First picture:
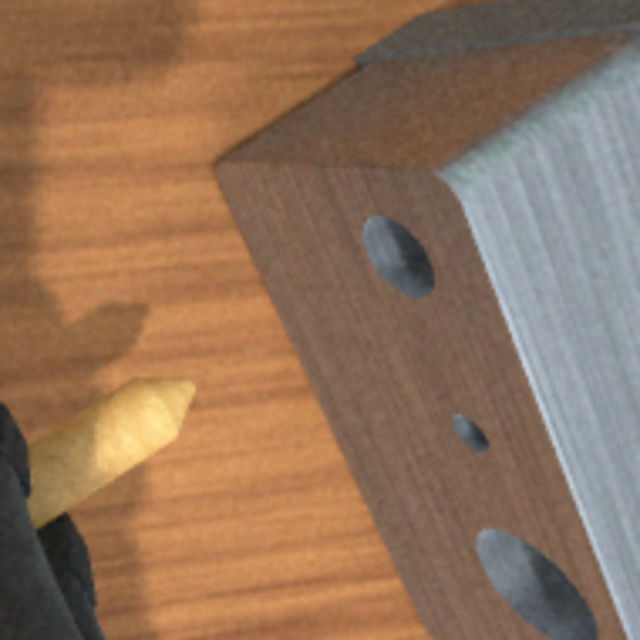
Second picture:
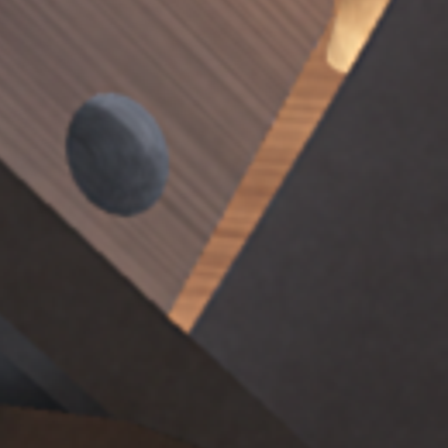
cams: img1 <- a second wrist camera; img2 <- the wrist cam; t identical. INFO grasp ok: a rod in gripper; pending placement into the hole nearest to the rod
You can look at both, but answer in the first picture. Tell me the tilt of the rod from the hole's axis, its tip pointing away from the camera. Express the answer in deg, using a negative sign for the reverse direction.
0
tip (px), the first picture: (190, 384)
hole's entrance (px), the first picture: (397, 257)
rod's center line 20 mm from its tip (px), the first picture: (66, 465)
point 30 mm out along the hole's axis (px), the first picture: (213, 378)
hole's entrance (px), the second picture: (118, 154)
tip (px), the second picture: (335, 57)
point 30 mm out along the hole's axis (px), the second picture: (306, 69)
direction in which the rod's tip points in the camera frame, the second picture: [-0.67, 0.38, 0.63]
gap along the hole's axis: 32.7 mm
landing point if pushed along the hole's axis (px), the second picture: (127, 151)
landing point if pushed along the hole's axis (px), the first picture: (390, 252)
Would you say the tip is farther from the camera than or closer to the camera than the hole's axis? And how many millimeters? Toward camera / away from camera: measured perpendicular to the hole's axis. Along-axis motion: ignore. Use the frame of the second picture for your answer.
farther, 1.2 mm
